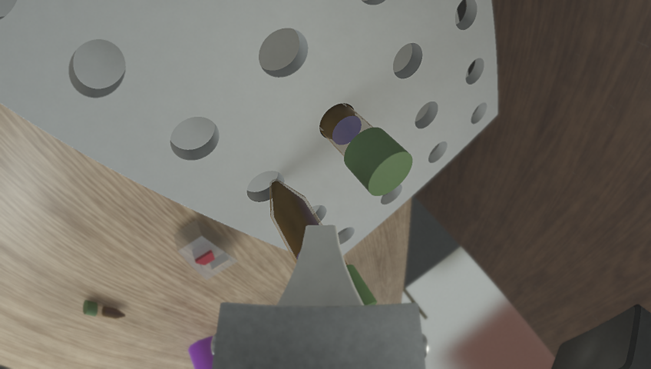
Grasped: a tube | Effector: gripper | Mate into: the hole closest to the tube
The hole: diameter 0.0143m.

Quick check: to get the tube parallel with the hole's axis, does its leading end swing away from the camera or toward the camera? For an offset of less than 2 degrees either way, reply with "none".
away
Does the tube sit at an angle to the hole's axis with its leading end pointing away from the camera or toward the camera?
toward
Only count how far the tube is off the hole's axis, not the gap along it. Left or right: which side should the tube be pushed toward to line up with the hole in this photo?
left
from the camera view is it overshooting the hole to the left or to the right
to the right
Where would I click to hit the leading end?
(274,182)
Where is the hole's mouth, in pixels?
(265,187)
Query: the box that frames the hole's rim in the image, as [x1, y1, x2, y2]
[246, 170, 284, 201]
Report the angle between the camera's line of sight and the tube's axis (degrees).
54 degrees
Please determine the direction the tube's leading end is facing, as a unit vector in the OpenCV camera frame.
[-0.49, -0.72, 0.49]
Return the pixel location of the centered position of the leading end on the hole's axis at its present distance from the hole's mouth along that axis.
(266,187)
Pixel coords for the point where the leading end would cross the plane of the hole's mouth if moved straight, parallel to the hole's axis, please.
(273,181)
